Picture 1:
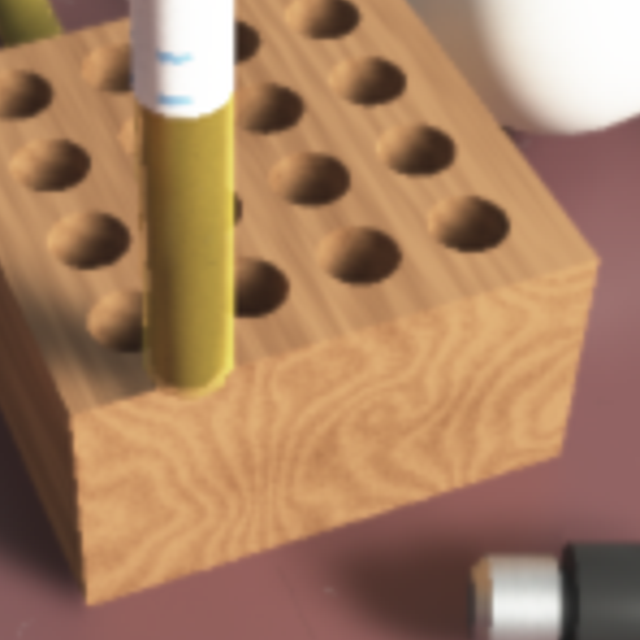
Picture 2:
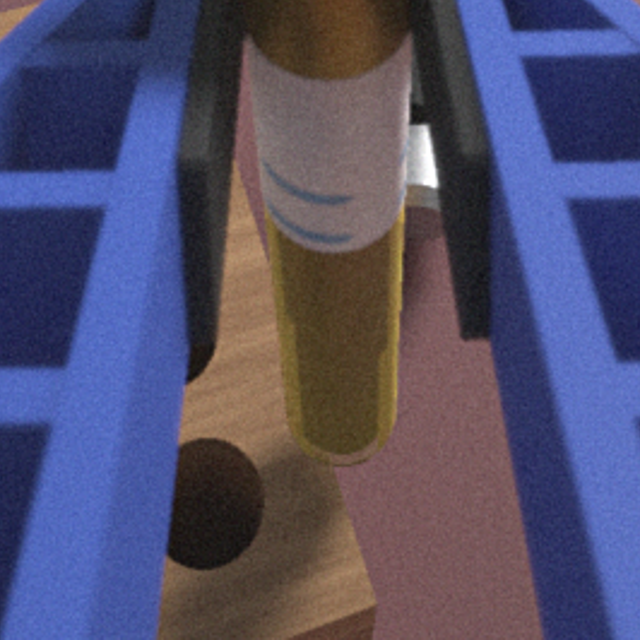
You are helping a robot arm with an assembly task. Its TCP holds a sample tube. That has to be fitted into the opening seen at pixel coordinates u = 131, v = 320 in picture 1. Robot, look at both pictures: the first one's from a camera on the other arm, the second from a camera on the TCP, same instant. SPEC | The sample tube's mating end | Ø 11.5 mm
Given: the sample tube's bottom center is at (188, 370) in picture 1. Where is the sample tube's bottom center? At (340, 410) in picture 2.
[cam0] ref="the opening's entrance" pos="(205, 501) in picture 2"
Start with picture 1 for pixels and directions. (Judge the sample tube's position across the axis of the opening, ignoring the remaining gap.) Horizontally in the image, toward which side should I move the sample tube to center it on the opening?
The left.
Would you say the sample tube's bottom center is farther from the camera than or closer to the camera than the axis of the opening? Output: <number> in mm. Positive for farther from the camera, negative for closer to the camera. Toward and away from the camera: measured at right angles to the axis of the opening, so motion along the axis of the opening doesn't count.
-13.9
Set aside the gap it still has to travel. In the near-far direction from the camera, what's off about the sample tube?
It's too near the camera.
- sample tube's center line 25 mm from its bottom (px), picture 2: (337, 303)
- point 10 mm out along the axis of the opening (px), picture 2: (200, 466)
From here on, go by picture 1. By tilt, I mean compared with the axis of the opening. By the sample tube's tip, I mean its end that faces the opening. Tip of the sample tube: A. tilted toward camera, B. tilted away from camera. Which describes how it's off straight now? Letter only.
A
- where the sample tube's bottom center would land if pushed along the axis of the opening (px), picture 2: (339, 426)
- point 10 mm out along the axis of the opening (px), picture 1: (128, 269)
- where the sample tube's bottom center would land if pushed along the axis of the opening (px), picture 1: (188, 392)
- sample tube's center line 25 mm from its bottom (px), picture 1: (185, 228)
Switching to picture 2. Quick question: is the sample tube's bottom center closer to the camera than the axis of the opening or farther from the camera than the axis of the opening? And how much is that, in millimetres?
6.6 mm farther
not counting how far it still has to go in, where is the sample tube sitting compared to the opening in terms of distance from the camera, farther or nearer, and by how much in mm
farther, 6.6 mm
